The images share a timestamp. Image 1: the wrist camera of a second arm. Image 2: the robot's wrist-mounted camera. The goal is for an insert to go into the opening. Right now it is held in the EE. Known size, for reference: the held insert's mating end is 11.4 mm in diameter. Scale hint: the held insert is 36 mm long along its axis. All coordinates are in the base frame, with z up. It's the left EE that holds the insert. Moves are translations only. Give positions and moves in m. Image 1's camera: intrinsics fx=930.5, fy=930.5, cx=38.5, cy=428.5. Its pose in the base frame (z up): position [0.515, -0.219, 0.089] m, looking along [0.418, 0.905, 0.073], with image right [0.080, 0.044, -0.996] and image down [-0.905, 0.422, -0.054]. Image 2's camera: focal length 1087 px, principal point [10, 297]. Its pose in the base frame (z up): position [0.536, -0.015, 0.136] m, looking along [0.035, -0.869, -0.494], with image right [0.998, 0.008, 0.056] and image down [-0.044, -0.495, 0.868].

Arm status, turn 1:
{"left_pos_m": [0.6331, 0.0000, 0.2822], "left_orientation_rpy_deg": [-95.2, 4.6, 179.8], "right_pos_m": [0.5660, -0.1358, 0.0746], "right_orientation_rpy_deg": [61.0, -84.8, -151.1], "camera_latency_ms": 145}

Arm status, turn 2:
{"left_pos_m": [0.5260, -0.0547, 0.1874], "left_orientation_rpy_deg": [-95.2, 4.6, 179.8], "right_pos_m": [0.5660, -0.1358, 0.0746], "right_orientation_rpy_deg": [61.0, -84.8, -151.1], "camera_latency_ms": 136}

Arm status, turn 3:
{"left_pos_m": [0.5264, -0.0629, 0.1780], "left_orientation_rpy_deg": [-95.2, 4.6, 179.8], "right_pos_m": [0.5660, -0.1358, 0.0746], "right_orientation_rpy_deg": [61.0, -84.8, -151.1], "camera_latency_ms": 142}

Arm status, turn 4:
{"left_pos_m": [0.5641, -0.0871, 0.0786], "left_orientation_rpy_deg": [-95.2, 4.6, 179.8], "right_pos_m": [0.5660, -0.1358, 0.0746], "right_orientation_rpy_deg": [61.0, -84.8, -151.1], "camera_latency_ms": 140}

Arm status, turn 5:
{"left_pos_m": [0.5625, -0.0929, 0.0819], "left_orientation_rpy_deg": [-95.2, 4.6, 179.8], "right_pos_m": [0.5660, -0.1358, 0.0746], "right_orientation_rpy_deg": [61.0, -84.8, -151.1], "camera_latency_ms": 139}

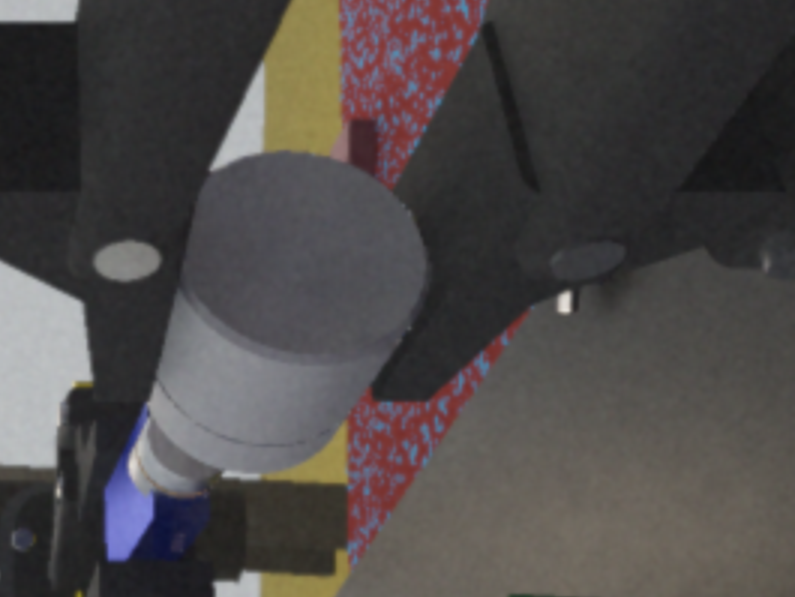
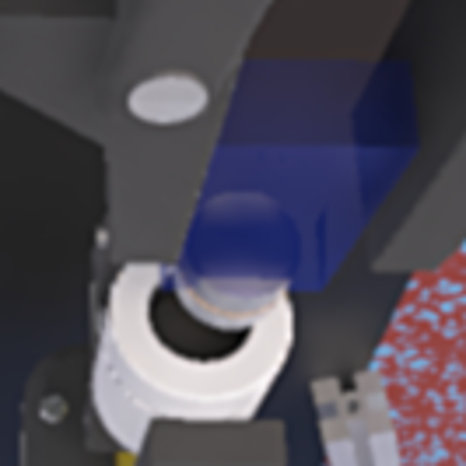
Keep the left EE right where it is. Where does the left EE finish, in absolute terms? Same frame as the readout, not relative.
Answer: [0.5625, -0.0929, 0.0819]

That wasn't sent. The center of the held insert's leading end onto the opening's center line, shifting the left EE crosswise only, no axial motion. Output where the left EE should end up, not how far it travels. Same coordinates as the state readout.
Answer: [0.5626, -0.0927, 0.0785]

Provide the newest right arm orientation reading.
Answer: [61.0, -84.8, -151.1]
